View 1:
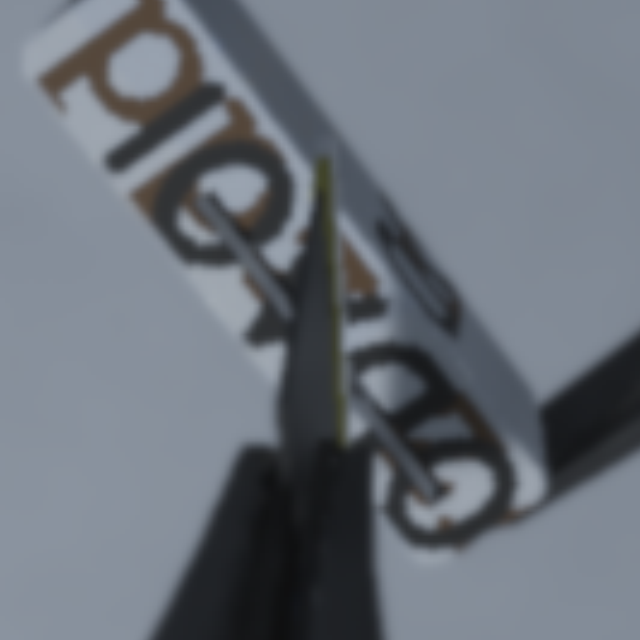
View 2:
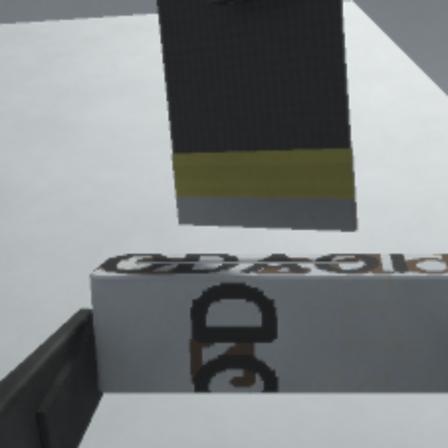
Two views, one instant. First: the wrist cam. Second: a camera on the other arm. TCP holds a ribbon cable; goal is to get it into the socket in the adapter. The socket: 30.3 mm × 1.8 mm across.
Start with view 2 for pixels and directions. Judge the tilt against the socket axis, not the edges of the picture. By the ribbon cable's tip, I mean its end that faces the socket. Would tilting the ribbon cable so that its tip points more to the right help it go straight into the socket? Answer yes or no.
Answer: no

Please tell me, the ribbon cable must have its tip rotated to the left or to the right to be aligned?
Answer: To the left.

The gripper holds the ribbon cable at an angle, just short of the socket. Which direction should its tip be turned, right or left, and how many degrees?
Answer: Left, 3 degrees

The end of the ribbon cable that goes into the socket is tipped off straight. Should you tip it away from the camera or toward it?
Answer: away

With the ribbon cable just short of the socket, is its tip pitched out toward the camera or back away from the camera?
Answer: Out toward the camera

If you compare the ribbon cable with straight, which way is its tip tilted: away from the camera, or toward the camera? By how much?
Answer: Toward the camera, 4 degrees

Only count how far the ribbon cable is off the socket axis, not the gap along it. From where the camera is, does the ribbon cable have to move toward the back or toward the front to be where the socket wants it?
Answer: back

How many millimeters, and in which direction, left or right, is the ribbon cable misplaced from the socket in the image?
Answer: 2.1 mm, right

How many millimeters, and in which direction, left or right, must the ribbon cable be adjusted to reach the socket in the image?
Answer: 2.1 mm, left
